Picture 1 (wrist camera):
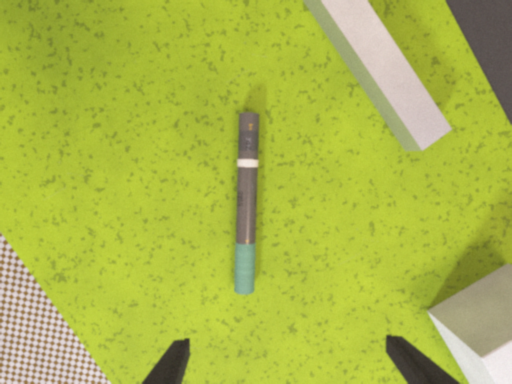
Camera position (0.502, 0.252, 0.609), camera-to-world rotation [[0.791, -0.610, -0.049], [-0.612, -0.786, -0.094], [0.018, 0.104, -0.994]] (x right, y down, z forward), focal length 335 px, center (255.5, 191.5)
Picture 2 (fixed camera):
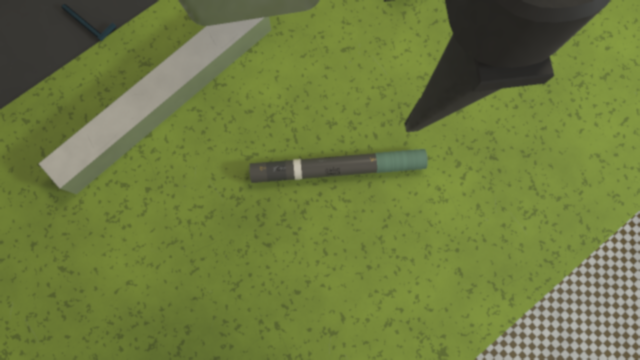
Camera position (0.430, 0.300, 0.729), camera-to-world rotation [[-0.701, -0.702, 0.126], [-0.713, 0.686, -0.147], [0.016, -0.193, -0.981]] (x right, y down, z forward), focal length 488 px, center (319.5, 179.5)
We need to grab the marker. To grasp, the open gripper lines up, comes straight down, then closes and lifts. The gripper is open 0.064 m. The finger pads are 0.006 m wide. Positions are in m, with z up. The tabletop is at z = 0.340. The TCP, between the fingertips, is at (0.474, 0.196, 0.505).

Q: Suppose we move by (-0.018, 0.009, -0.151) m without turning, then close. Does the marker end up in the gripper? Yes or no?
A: No
